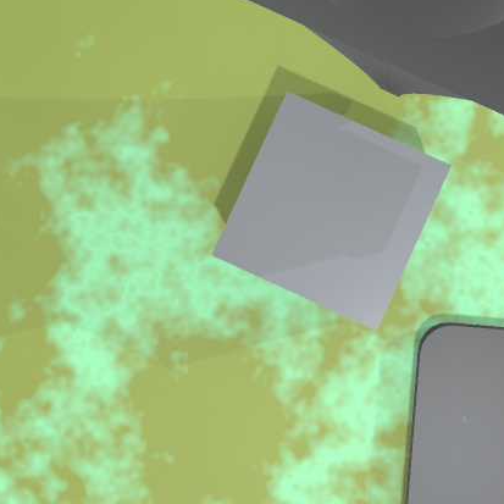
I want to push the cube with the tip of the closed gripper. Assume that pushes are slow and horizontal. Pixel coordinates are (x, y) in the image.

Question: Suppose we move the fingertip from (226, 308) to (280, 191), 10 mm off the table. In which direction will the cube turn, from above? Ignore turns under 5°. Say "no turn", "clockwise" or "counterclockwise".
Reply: clockwise
